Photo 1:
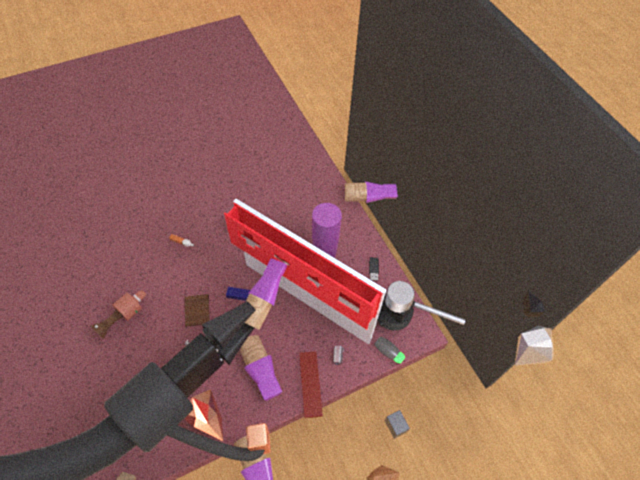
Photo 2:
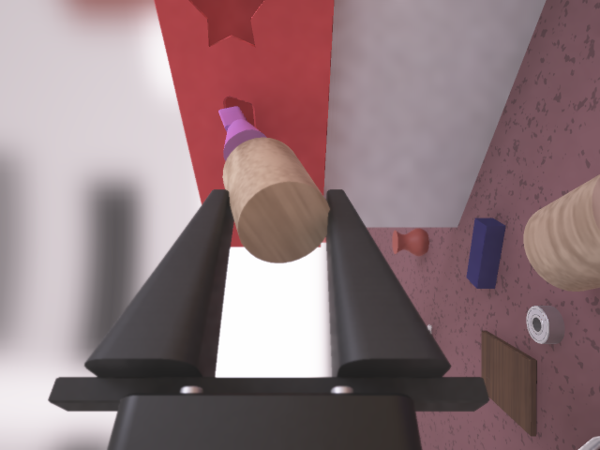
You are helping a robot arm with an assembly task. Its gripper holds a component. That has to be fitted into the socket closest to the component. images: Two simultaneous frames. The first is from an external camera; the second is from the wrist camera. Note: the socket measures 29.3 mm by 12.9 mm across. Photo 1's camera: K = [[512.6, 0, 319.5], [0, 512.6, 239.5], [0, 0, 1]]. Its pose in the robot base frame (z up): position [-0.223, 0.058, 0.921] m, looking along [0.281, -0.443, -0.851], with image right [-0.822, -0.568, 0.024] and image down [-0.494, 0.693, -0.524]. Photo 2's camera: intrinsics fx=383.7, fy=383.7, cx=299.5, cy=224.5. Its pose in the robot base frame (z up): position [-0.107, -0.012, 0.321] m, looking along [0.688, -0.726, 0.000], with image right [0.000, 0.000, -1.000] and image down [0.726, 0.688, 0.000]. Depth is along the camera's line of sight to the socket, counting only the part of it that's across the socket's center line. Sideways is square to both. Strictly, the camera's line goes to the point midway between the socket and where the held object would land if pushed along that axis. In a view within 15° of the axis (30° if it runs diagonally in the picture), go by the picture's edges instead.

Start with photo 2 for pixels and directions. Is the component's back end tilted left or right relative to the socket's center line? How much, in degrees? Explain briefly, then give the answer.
Tip at (239,127)
50 mm back along its center line: (261,173)
If it were straight, that would be at (225,190)
The difference has a component of 30.7 px right
At about 2.57 px/mm, that's 30.7 / 2.57 = 11.9 mm
Its back end leans asin(11.9 / 50) = 14° that way, so its tip points left
Answer: 14° right

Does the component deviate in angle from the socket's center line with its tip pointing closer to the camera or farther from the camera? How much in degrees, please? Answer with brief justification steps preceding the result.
Tip at (239,127)
50 mm back along its center line: (261,173)
If it were straight, that would be at (225,190)
The difference has a component of 21.2 px closer to the camera
At about 2.01 px/mm, that's 21.2 / 2.01 = 10.5 mm
Its back end leans asin(10.5 / 50) = 12° that way, so its tip points farther from the camera
Answer: 12° farther

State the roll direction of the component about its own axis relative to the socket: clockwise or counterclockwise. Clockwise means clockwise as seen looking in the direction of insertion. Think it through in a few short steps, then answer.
Across its tip, its midline runs from (231,132) to (247,122)
Matched to the socket, that would run from (230,128) to (249,126)
So it's rolled about 24° counterclockwise
Answer: Counterclockwise

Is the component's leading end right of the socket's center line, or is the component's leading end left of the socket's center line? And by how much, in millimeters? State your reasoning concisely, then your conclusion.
Tip at (239,127), socket at (241,126)
Gap along the axis ≈ 3.3 mm
Pushed straight in, it lands at (240,124)
Its miss has a component of 1.0 px left
Scale that way ≈ 2.05 px/mm
Offset = 1.0 / 2.05 = 0.5 mm
Answer: 0.5 mm left

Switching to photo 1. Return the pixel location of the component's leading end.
(279,262)

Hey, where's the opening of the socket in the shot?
(280,260)

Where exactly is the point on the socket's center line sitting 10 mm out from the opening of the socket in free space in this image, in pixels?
(276,265)

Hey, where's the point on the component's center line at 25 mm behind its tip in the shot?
(270,279)

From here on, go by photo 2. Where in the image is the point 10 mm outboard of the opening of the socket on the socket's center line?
(239,136)

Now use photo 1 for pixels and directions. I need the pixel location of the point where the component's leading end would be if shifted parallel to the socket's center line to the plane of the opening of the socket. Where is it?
(281,260)

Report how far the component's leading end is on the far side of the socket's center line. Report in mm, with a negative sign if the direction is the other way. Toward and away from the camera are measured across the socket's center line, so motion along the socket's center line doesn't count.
-0.5
